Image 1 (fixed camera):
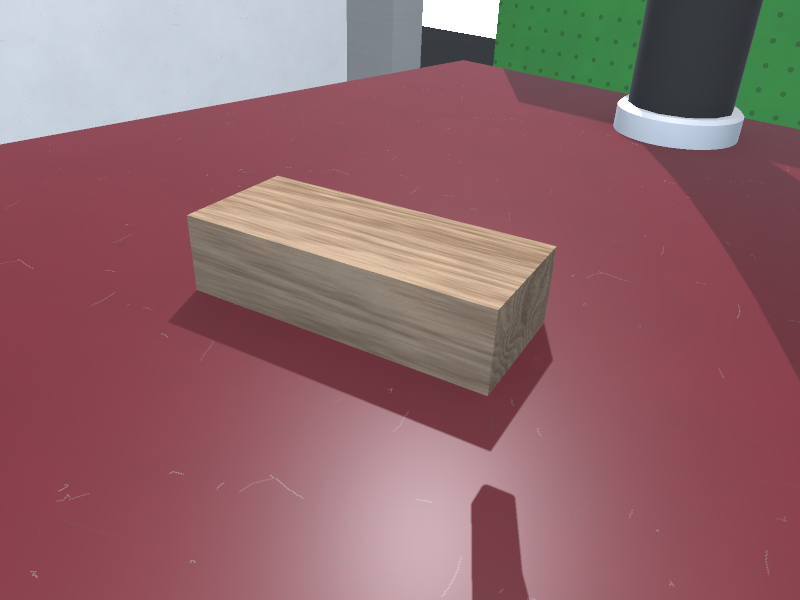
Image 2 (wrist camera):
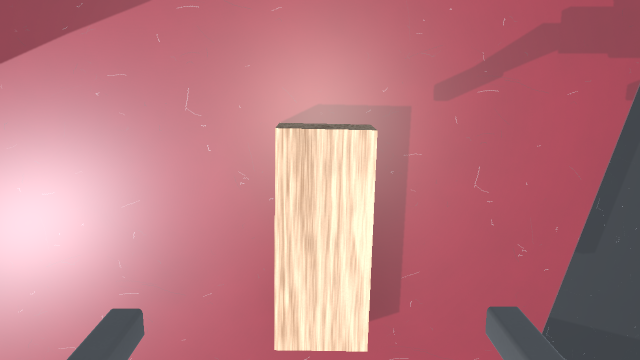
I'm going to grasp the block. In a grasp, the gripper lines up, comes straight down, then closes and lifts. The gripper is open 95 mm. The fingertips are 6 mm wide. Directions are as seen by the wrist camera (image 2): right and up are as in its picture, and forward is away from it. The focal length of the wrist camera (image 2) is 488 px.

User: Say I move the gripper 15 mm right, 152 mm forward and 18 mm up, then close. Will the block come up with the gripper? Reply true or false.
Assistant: true
